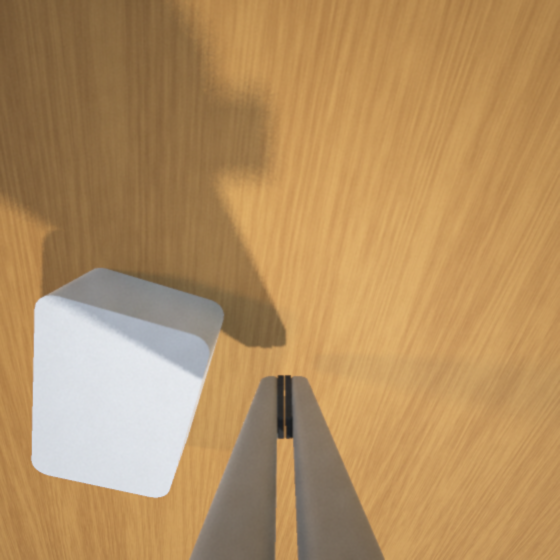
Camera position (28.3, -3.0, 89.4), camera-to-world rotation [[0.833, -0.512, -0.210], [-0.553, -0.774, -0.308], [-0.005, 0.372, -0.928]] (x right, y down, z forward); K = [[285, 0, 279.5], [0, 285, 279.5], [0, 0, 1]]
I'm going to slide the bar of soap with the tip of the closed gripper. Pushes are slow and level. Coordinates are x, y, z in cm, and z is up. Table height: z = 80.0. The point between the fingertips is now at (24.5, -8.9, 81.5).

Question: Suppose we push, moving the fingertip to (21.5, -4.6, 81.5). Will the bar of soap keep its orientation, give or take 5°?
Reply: No.

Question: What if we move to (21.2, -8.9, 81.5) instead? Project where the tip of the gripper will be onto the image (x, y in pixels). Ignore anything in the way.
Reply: (212, 421)

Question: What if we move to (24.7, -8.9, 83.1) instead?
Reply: (292, 416)
